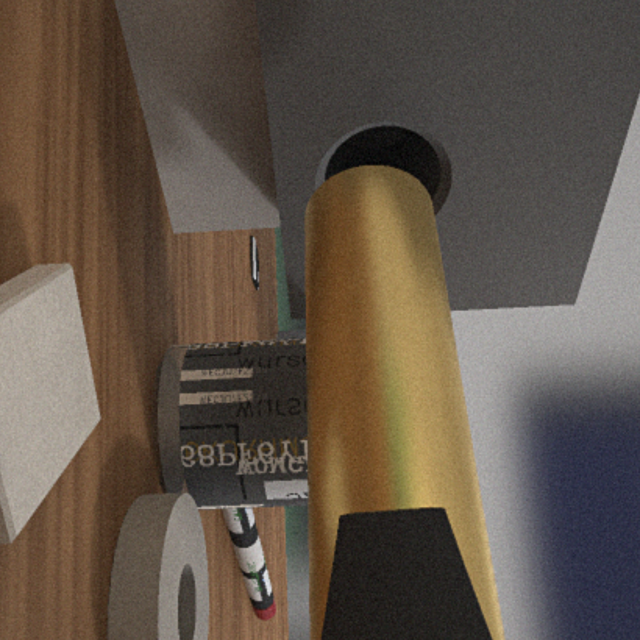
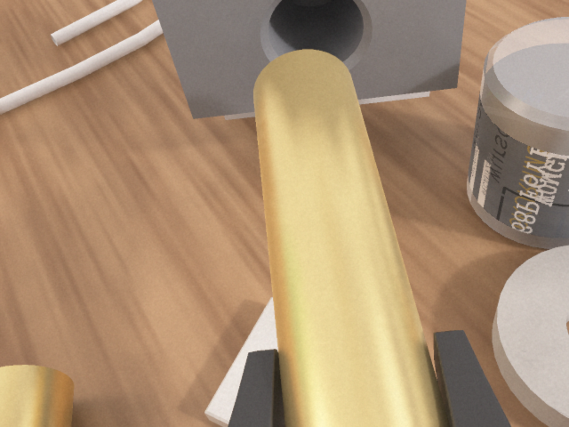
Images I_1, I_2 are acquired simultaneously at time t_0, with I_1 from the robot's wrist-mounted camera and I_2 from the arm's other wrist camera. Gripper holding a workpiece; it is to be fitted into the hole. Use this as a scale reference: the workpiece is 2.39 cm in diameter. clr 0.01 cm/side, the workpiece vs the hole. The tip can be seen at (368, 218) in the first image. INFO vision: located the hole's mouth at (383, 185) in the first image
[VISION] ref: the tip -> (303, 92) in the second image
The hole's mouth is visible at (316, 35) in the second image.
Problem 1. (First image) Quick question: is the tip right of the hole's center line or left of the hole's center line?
Left

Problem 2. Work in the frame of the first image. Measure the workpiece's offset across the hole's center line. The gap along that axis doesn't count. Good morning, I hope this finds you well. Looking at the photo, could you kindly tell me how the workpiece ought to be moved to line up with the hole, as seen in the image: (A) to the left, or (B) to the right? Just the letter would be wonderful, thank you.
B

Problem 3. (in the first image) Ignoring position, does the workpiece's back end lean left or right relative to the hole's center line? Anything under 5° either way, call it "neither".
neither

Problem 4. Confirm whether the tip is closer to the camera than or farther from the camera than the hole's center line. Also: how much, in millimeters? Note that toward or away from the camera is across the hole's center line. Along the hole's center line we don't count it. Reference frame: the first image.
4.7 mm closer

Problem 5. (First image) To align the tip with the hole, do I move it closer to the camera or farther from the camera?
Farther

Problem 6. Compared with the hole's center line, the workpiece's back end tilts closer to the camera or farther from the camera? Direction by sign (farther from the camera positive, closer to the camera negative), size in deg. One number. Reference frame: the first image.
5
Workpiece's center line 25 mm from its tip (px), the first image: (377, 320)
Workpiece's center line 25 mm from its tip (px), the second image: (317, 166)
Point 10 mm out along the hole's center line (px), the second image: (317, 59)
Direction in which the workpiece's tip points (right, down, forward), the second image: [-0.10, -0.76, 0.65]
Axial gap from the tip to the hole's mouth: 16.8 mm
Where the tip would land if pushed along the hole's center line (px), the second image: (301, 51)
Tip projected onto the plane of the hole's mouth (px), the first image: (363, 168)
